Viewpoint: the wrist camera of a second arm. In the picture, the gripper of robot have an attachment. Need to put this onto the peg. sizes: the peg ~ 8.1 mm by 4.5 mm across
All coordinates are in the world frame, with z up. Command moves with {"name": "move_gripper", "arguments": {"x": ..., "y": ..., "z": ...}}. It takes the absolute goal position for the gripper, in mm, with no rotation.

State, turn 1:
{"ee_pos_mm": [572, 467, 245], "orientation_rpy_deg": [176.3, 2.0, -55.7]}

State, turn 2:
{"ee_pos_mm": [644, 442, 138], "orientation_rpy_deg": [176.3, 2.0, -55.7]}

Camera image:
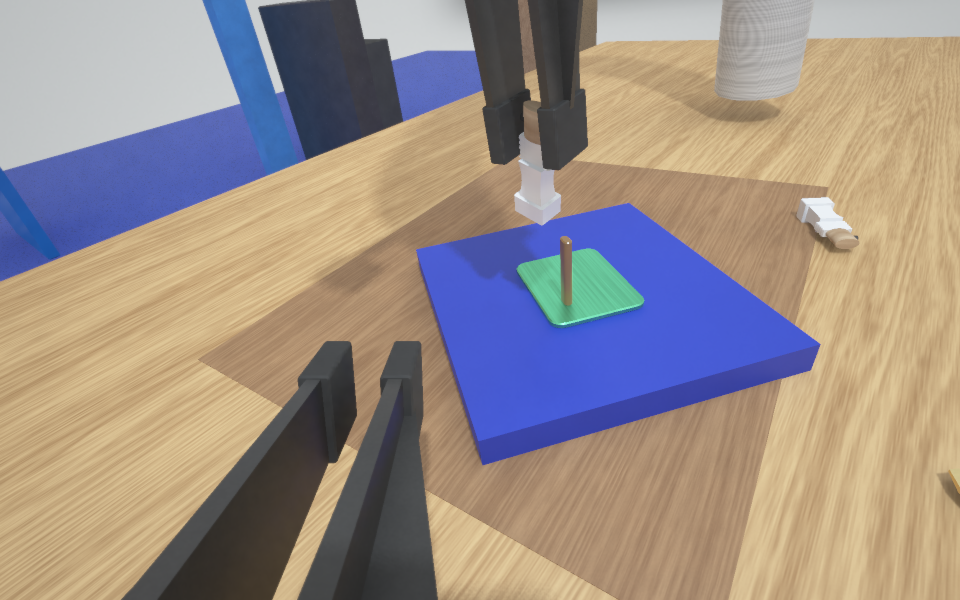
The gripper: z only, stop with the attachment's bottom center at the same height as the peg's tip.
{"name": "move_gripper", "arguments": {"x": 644, "y": 442, "z": 123}}
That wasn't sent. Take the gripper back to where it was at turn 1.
{"name": "move_gripper", "arguments": {"x": 572, "y": 467, "z": 245}}
